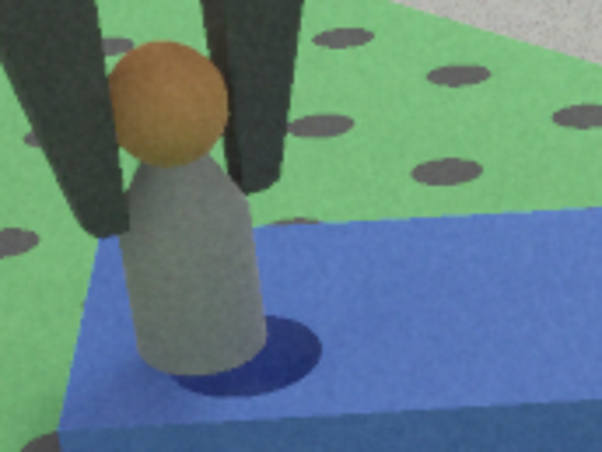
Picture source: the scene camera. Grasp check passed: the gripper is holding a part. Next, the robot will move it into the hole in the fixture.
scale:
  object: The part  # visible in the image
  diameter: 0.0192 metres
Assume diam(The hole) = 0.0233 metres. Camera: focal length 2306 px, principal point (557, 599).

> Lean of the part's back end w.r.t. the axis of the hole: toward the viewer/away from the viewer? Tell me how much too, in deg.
0.0°
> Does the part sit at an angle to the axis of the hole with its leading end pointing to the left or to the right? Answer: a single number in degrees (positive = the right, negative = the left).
0.0
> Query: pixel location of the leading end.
(202, 343)
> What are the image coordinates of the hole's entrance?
(244, 355)
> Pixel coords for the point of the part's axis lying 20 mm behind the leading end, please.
(184, 223)
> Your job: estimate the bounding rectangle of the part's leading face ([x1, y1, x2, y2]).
[141, 311, 263, 376]
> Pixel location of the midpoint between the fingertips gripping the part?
(180, 207)
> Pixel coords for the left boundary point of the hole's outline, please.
(166, 365)
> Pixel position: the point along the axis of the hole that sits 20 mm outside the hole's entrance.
(227, 236)
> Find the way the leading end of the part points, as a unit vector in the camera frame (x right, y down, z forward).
[0.04, 0.79, 0.62]
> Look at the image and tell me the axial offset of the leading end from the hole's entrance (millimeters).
2.4
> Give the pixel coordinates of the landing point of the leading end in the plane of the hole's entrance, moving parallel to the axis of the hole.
(204, 356)
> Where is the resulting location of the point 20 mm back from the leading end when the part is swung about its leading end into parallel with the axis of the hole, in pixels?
(184, 223)
